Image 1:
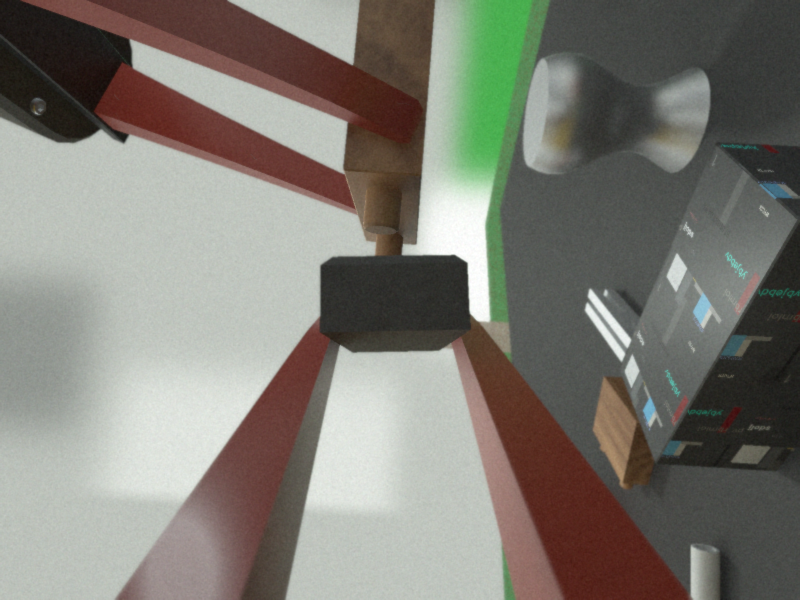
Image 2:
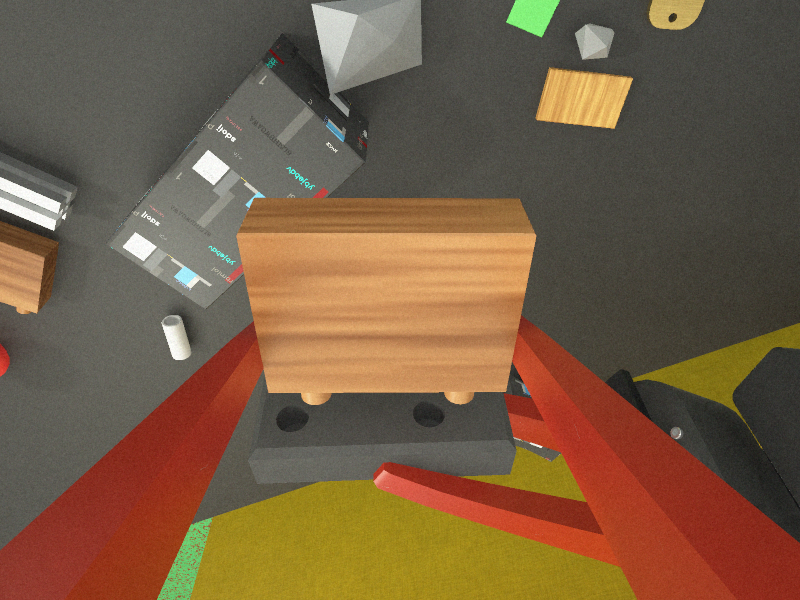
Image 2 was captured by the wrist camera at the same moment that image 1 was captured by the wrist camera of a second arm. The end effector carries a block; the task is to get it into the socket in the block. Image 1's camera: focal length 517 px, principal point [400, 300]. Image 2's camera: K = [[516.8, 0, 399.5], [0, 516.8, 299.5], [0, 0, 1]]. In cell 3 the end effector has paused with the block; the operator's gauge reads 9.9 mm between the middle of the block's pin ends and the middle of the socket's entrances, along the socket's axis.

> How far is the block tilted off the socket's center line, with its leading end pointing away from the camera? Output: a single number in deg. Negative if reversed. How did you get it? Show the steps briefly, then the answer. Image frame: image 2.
If it were straight, the block would be seen about 37° from end-on
It's seen about 43° from end-on
Its tail end leans 43 - 37 = 6° further from the camera, so its leading end points nearer to the camera
Final answer: -6
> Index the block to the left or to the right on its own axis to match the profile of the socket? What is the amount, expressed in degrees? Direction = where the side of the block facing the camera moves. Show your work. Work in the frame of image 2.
Across its leading end, its midline runs from [302, 395] to [473, 394]
Matched to the socket, that would run from [302, 396] to [472, 393]
So it's rolled about 1° to the left
Final answer: Right, 1°
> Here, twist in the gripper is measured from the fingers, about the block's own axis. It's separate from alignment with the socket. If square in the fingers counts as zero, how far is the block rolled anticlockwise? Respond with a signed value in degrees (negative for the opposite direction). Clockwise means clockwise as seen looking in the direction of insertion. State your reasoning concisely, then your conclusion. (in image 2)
Across its leading end, its midline runs from [302, 395] to [473, 394]
Square in the fingers, that would run from [302, 396] to [472, 393]
So it's rolled about 1° clockwise
Final answer: -1
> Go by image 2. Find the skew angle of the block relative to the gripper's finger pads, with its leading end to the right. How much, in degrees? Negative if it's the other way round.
-1
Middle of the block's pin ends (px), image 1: [384, 250]
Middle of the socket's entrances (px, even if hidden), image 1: [385, 290]
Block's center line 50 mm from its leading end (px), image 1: [399, 82]
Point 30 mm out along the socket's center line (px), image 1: [383, 192]
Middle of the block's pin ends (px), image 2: [387, 394]
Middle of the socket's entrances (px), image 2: [360, 415]
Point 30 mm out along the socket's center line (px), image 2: [354, 349]
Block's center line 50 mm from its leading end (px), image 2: [387, 247]
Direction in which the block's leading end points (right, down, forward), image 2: [-0.01, 0.80, 0.60]
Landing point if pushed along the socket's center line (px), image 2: [388, 414]
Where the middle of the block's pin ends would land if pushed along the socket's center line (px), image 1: [385, 285]
